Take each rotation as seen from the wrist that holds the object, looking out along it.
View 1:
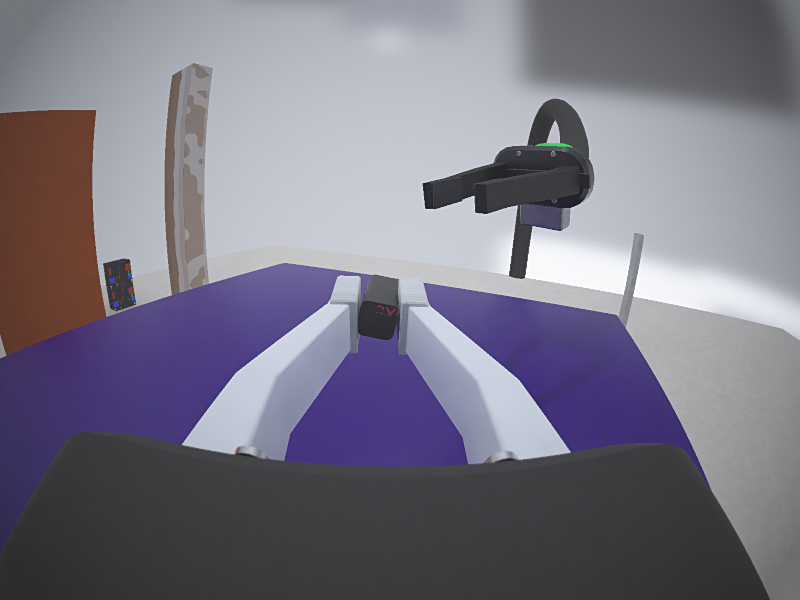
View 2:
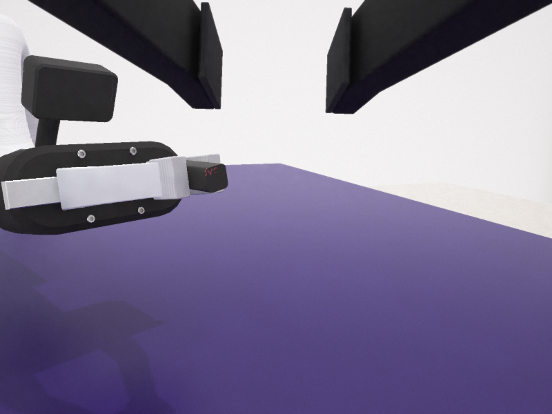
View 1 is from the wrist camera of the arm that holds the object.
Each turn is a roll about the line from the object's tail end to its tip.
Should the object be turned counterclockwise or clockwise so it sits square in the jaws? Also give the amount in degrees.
10° counterclockwise
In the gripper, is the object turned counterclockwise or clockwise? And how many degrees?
10° clockwise
